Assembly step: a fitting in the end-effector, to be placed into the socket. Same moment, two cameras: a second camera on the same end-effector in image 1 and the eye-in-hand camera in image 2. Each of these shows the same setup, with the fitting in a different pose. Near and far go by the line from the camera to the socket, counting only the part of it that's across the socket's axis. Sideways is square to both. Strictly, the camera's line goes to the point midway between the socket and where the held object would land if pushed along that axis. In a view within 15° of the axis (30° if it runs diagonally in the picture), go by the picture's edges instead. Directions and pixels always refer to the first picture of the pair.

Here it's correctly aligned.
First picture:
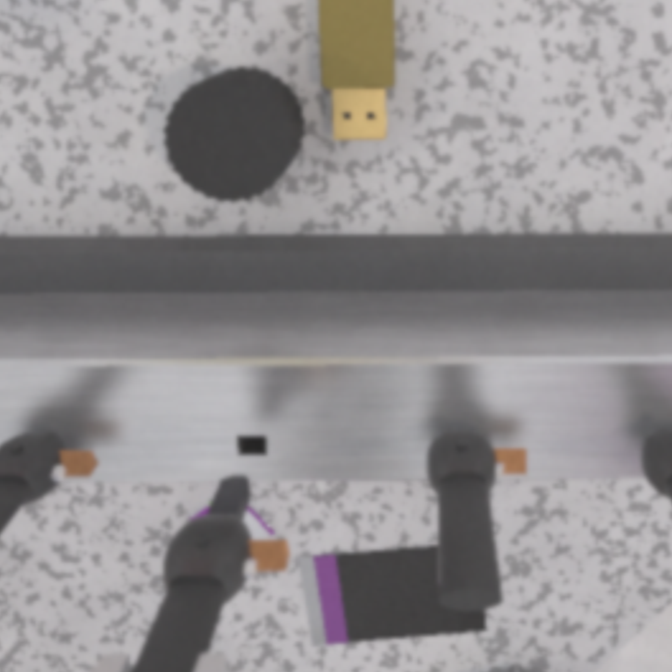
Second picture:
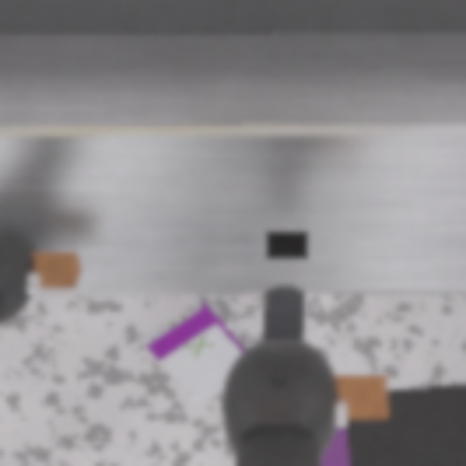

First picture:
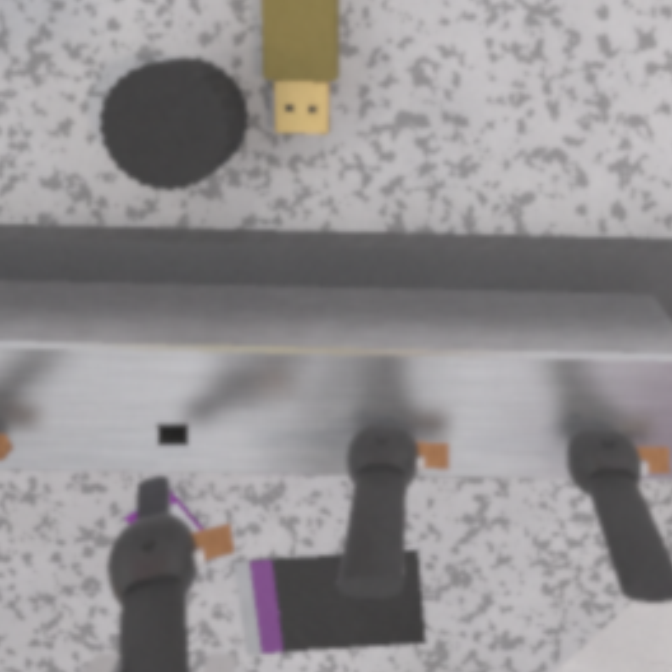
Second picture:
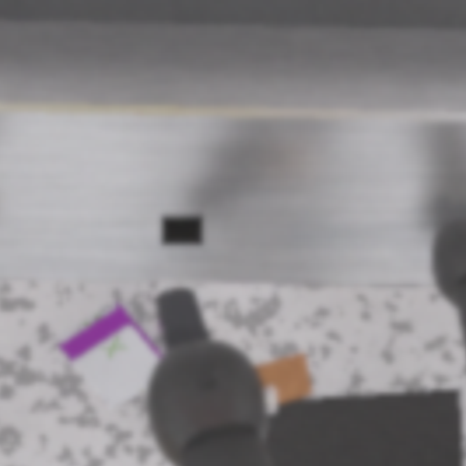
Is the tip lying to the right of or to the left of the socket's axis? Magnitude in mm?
1.4 mm right
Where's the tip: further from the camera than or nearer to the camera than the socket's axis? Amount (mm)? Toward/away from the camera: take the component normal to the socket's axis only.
2.7 mm further
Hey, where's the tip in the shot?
(154, 480)
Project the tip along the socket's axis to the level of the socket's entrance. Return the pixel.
(172, 448)
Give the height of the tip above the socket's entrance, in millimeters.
11.6

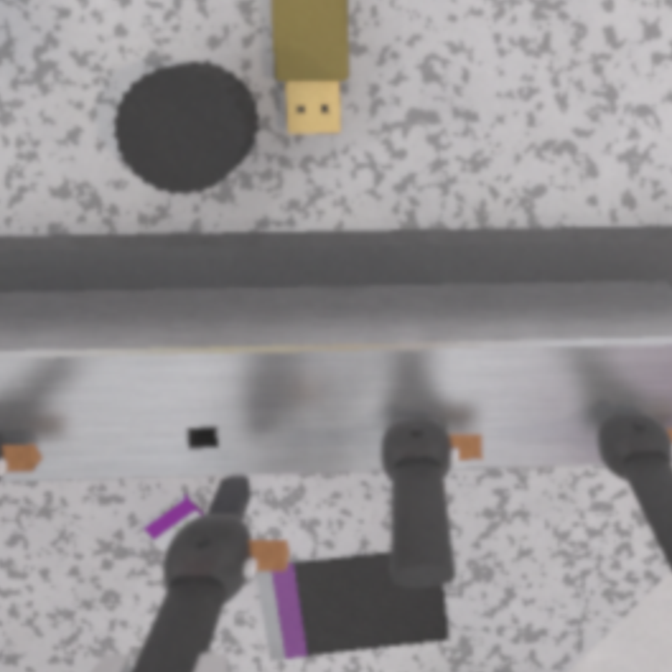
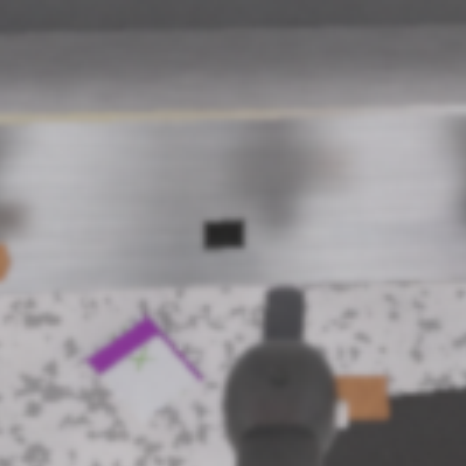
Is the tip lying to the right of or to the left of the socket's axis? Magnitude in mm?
9.1 mm right
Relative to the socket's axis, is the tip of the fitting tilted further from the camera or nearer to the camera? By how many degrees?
3.0 deg nearer
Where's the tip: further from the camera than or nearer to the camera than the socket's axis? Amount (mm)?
0.3 mm further
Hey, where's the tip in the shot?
(239, 479)
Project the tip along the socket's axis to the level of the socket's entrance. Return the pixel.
(247, 454)
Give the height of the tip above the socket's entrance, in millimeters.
9.1

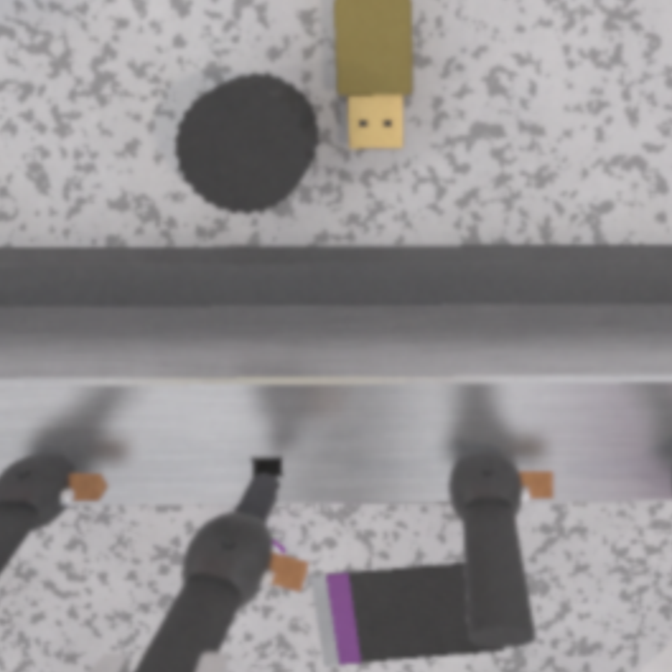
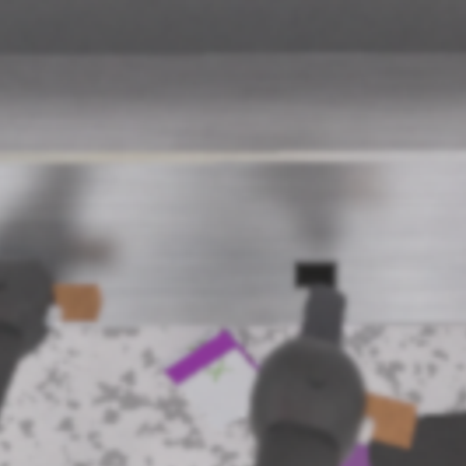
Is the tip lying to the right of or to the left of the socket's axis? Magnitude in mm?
1.1 mm right
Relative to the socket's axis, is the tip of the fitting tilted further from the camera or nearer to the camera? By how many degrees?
2.1 deg nearer
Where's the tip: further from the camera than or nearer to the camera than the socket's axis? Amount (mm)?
1.3 mm nearer
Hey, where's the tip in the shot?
(269, 479)
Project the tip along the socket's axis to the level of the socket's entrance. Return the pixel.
(274, 462)
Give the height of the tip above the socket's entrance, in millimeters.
5.6

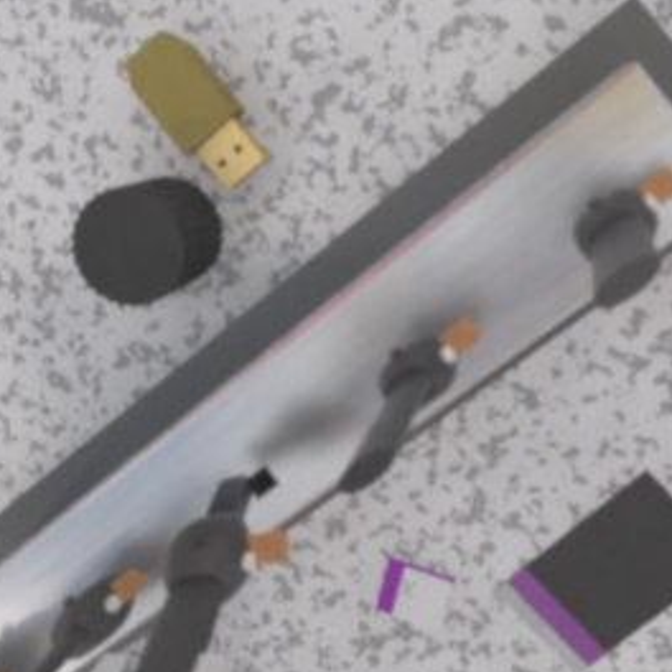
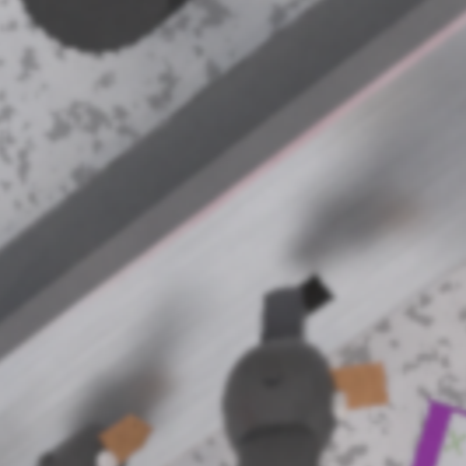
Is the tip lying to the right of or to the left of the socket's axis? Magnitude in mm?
3.6 mm left
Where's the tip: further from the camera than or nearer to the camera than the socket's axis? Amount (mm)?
0.5 mm nearer
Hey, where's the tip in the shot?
(239, 479)
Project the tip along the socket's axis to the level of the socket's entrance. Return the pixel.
(248, 468)
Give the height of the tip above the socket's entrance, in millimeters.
4.3
